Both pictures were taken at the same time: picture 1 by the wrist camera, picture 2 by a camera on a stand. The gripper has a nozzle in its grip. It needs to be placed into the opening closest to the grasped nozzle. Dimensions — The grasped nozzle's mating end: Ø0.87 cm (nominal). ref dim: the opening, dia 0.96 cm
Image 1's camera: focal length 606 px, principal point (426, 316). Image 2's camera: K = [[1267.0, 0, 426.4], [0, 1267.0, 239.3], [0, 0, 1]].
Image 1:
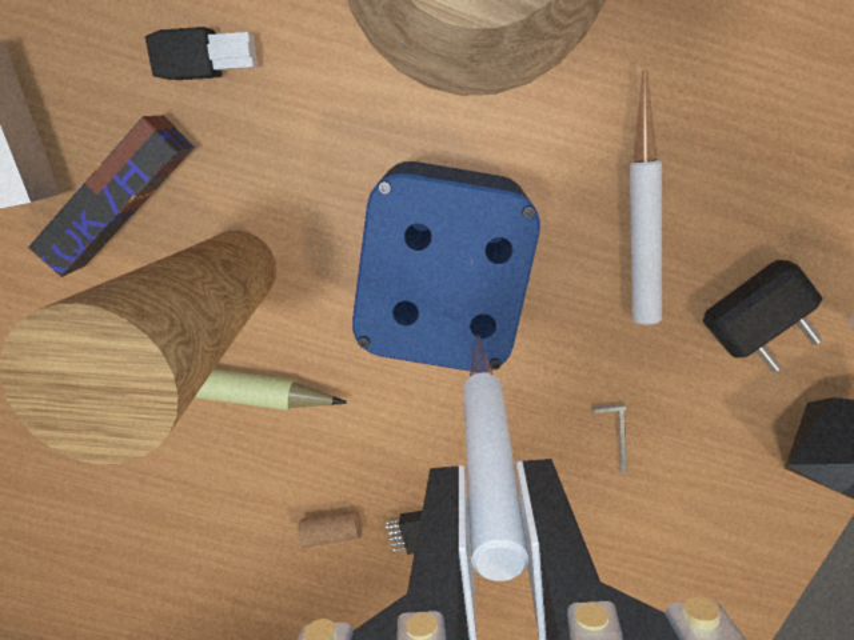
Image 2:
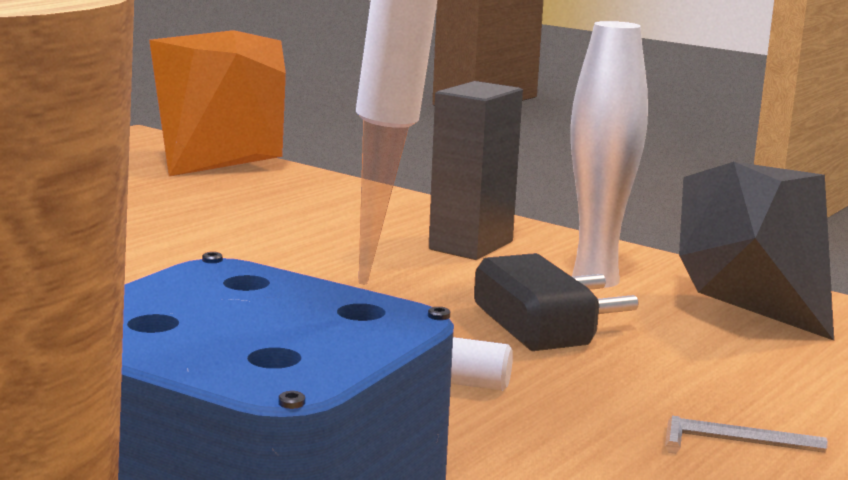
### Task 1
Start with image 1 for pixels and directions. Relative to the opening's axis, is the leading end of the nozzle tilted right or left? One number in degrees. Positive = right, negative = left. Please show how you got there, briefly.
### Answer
Leading end at (477, 336)
50 mm back along its center line: (485, 422)
If it were straight, that would be at (483, 404)
The difference has a component of 0.2 px right
At about 3.65 px/mm, that's 0.2 / 3.65 = 0.1 mm
Its rear end leans asin(0.1 / 50) = 0° that way
Answer: 0

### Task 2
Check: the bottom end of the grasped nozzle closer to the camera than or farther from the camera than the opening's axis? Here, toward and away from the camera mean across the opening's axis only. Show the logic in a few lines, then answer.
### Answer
Image 1: leading end at (477, 336), opening at (483, 326)
Image 2: leading end at (362, 283), opening at (361, 312)
Let g be the gap along the axis, d the offset away from image 1's camera, and s the offset to the right in image 1
s ≈ -2.5 mm
In image 1 it looks 3.3 mm out along the axis: 0.36 g + 0.93 d + 0.01 s = 3.3
In image 2 it looks 5.6 mm out along the axis: 0.93 g - 0.1 d + 0.34 s = 5.6
Solving: g = 7.0 mm, d = 0.9 mm
Answer: Farther

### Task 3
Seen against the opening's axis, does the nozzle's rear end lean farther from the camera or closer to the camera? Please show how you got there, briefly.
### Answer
If it were straight, the nozzle would be seen about 22° from end-on
It's seen about 29° from end-on
Its rear end leans 29 - 22 = 7° farther from the camera, so its leading end points closer to the camera
Answer: Farther
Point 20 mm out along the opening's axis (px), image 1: (486, 347)
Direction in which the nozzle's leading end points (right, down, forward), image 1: [0.03, -0.45, 0.89]
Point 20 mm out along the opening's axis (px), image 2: (363, 214)
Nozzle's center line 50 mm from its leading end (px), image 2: (400, 26)
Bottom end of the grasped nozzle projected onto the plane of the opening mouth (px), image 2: (361, 316)
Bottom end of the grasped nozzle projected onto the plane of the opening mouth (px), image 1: (476, 329)
